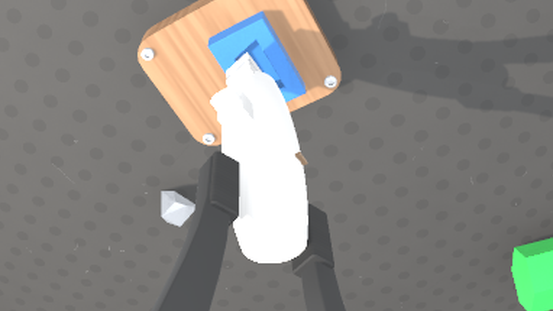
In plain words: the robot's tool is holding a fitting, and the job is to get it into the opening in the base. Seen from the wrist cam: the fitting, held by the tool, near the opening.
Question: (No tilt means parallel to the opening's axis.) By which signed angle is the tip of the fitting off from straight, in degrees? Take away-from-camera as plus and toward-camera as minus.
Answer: -10.1°
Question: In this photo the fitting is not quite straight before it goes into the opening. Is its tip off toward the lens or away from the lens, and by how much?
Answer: Toward the lens, 10.1°
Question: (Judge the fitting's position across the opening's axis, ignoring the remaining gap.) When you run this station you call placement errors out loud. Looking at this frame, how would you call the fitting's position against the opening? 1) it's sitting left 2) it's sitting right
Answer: 1
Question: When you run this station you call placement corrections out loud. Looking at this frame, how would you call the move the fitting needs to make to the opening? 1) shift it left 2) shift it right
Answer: 2
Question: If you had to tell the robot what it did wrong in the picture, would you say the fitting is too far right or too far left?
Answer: I'd say it's too far left.
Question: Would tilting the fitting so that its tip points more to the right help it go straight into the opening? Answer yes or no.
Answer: yes
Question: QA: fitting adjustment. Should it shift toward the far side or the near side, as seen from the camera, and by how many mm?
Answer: Far side, 1.8 mm
